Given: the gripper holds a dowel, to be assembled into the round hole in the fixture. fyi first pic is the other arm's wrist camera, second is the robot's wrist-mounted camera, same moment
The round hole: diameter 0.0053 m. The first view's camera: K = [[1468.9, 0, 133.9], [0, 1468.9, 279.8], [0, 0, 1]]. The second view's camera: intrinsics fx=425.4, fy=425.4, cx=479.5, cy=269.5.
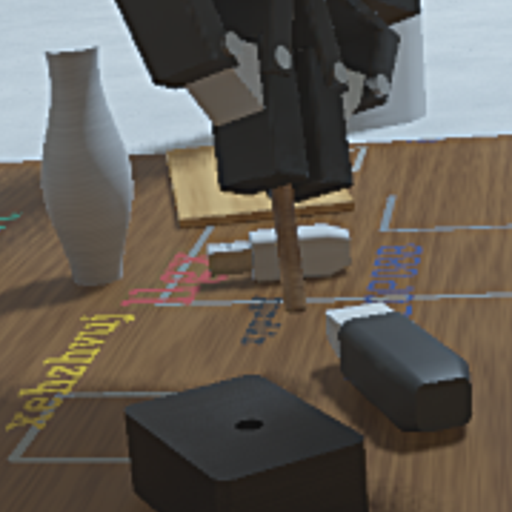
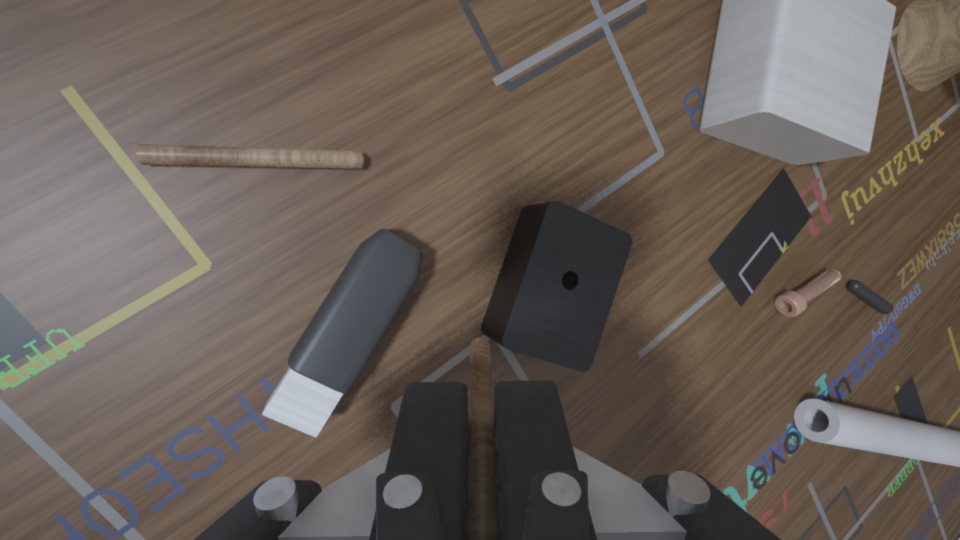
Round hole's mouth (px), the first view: (249, 425)
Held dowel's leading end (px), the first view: (296, 312)
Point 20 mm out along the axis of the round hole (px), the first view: (240, 320)
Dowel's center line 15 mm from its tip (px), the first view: (287, 238)
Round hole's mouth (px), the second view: (570, 280)
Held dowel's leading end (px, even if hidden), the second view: (480, 344)
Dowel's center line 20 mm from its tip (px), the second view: (480, 404)
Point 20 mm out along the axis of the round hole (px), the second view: (616, 288)
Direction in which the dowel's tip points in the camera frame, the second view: [-0.01, -0.40, 0.92]
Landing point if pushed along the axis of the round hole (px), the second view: (466, 334)
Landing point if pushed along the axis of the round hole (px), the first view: (300, 361)
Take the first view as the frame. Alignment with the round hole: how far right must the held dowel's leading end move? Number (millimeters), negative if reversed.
-11
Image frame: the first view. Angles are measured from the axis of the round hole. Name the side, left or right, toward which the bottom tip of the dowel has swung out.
right
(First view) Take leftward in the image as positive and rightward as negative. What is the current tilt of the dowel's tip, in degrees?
-2°
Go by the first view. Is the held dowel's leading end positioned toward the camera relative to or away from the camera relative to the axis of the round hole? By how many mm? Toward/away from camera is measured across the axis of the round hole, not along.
Away, 31 mm
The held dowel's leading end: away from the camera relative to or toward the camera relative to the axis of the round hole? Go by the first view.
Away
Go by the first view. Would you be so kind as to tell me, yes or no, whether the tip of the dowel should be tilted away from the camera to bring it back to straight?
Yes
